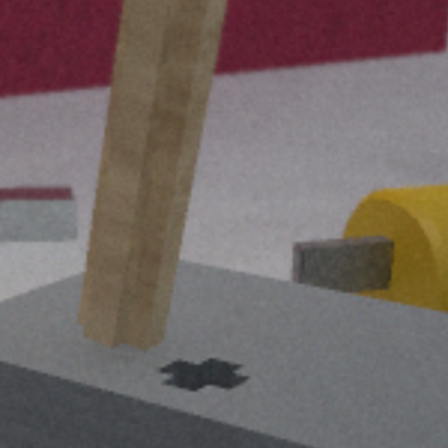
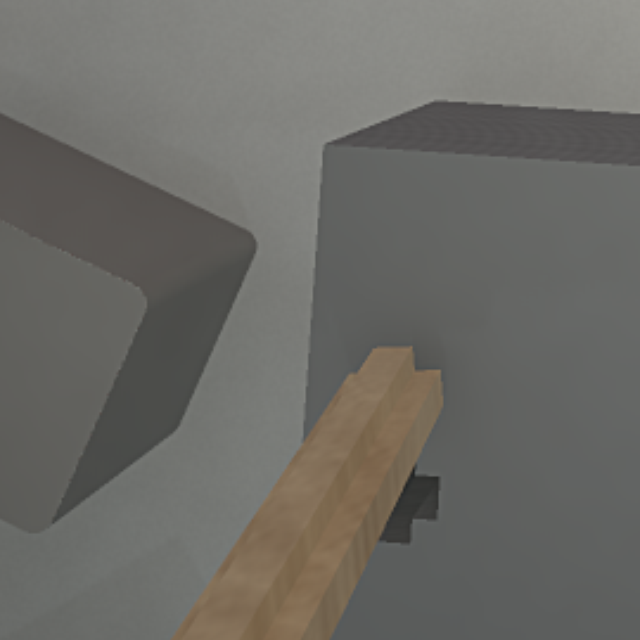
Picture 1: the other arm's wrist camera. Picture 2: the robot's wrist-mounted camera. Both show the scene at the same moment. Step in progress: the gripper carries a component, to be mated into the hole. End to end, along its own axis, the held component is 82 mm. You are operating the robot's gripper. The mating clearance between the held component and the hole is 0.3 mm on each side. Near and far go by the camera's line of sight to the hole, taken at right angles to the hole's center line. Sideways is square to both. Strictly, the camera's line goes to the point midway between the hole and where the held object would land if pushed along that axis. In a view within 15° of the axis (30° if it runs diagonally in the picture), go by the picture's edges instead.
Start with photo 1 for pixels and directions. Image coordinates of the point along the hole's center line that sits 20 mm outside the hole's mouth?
[206, 190]
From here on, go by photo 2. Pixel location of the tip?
[396, 389]
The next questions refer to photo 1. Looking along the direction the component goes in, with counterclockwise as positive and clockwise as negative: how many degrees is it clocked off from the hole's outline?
5°
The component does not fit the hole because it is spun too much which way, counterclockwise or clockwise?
counterclockwise
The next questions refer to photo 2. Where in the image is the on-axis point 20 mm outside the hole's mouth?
[296, 620]
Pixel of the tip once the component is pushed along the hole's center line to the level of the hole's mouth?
[405, 380]
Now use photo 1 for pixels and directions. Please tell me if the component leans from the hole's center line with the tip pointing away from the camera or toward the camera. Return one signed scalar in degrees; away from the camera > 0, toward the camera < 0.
2
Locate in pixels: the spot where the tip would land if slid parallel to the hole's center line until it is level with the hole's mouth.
[120, 351]
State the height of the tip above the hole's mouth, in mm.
2.2
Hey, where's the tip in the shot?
[119, 332]
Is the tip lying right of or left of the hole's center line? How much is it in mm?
9.5 mm left
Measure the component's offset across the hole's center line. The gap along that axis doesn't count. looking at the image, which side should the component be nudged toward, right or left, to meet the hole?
right
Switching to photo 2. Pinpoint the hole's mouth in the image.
[392, 494]
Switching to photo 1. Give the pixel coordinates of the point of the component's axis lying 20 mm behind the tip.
[148, 157]
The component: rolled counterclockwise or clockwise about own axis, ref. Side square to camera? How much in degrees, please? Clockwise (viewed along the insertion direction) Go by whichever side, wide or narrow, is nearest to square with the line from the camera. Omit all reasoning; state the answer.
30° clockwise
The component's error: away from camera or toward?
Away from the camera.
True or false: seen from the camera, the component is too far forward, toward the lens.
False
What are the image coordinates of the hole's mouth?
[203, 374]
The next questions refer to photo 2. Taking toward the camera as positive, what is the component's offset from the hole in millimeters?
10.1 mm
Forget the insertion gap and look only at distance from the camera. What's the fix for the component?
Move it away from the camera.
